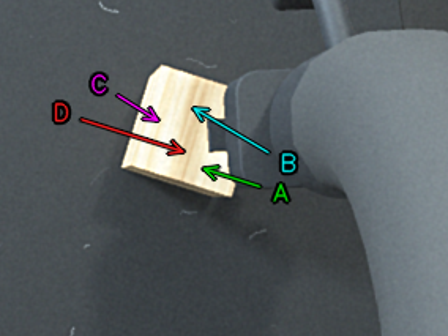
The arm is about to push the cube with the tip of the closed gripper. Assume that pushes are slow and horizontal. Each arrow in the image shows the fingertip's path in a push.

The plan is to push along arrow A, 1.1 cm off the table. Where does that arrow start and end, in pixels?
From (259, 186) to (204, 169)

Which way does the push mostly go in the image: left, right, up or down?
left

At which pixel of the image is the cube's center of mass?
(188, 133)

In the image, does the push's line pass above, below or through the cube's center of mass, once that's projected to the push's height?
Below it

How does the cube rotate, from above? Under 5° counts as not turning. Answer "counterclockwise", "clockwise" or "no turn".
clockwise
